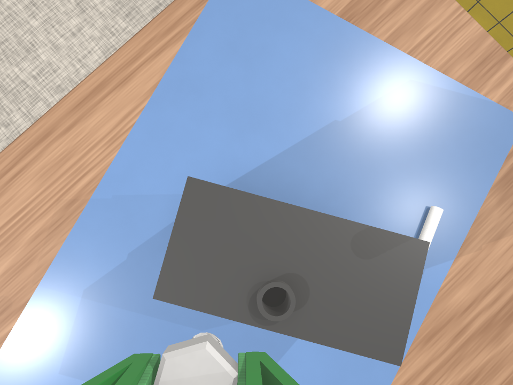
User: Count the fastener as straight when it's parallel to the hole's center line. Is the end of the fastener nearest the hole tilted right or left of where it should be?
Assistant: left
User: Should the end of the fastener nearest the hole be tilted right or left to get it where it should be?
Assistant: right
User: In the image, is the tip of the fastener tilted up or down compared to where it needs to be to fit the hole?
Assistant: down
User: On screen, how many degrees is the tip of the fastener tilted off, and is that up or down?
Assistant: 4°, down
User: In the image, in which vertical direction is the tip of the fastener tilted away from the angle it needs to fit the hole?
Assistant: Down
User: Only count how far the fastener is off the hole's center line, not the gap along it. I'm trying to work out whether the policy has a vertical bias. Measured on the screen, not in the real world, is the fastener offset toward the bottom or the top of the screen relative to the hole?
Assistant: Bottom
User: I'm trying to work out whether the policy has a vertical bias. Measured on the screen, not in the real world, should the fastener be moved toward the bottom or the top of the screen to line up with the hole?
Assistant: Top
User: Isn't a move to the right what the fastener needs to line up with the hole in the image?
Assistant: Yes
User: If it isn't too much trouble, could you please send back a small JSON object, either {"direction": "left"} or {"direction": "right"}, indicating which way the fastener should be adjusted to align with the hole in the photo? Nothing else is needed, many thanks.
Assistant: {"direction": "right"}
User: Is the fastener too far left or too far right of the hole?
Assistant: left
